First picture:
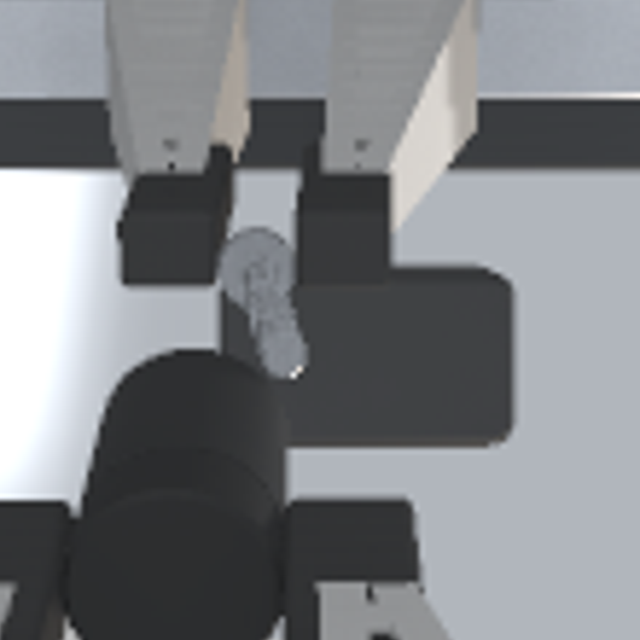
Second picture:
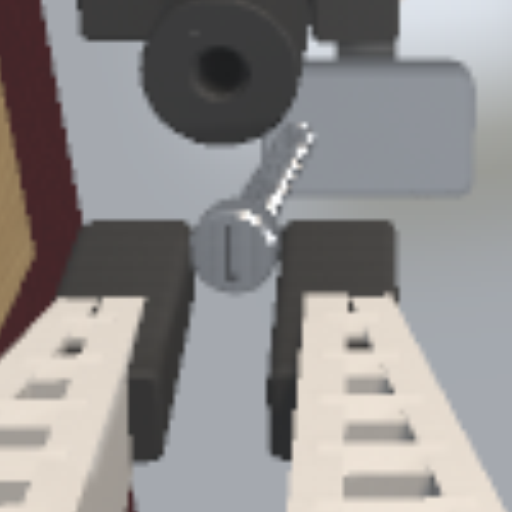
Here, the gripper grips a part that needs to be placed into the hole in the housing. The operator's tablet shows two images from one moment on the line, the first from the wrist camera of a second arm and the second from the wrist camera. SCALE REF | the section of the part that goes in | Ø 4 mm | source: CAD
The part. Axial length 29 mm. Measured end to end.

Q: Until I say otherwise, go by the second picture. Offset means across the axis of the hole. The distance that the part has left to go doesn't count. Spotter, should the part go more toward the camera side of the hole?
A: Yes
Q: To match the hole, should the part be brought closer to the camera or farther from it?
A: Closer
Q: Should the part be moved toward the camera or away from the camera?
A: toward the camera
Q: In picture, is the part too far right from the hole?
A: Yes
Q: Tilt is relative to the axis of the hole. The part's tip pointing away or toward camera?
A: away
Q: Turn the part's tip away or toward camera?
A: toward
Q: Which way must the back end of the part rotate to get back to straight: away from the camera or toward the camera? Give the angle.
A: Away from the camera, 1.9°
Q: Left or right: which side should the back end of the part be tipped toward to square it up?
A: Right
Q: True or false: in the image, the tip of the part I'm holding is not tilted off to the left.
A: True
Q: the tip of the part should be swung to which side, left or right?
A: left
